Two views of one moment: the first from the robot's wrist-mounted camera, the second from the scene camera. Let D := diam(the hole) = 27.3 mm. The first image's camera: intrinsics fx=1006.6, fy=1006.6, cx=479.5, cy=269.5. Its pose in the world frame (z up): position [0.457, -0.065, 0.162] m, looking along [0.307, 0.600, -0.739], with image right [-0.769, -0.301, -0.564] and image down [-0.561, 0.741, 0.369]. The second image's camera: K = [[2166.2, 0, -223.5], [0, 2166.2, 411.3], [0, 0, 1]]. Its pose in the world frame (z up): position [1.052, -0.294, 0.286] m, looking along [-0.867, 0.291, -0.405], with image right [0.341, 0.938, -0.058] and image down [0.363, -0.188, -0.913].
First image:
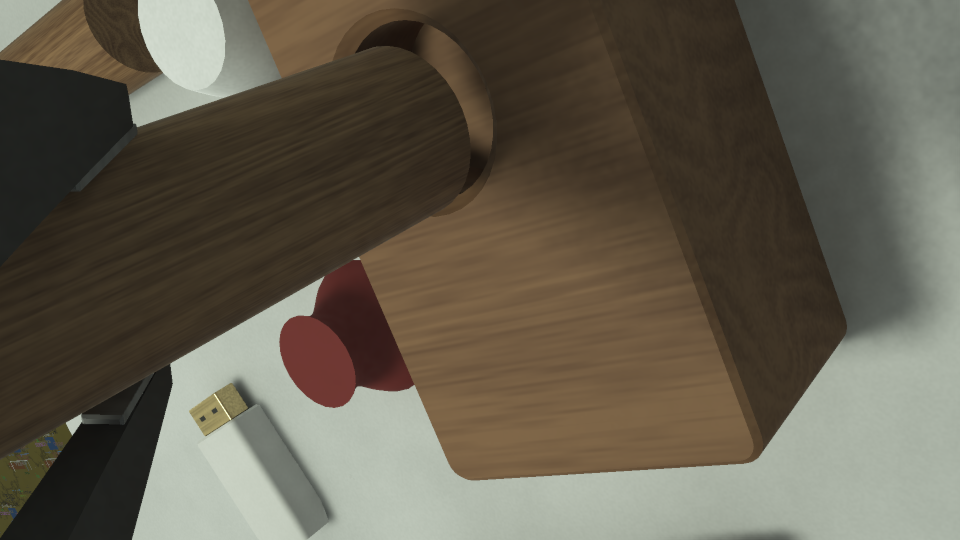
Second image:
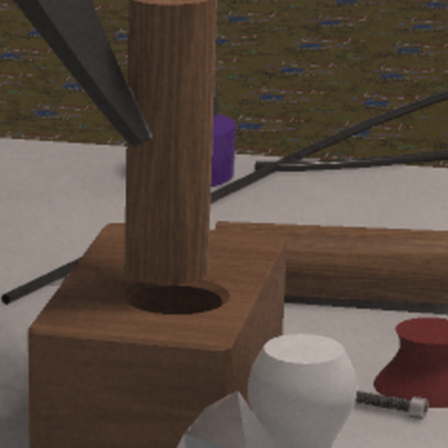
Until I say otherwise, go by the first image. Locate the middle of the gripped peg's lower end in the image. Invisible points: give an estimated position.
(399, 133)
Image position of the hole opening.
(408, 116)
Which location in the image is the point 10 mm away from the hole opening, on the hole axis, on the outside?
(364, 134)
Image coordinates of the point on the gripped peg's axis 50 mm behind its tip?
(98, 268)
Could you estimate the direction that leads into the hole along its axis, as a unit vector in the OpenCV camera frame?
[0.56, -0.37, 0.74]
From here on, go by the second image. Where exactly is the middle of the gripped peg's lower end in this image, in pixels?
(166, 270)
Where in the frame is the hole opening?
(175, 295)
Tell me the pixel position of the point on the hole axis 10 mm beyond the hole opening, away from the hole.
(176, 263)
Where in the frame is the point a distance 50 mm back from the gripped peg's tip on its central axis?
(170, 106)
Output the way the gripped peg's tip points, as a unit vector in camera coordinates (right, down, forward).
[0.05, 0.92, 0.40]
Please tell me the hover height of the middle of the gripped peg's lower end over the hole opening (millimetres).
7 mm
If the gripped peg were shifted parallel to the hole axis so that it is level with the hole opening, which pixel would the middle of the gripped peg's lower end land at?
(165, 292)
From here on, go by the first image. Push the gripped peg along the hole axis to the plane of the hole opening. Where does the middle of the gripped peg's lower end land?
(429, 120)
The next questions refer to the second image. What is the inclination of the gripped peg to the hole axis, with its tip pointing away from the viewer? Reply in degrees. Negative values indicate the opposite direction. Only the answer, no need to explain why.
0
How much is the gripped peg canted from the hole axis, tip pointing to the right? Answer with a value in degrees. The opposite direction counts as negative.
0
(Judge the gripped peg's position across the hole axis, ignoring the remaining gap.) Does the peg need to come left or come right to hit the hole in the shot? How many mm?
Right, 3 mm
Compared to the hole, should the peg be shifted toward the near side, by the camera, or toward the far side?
Toward the near side, 2 mm.
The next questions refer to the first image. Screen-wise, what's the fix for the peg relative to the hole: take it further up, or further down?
Take it further up on the screen.
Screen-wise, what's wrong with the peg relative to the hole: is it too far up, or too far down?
It's too far down on the screen.
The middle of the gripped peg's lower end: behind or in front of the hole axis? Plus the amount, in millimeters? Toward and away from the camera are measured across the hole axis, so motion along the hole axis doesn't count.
in front, 3 mm
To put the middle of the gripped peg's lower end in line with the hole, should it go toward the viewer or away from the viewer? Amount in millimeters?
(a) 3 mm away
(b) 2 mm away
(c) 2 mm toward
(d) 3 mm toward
a
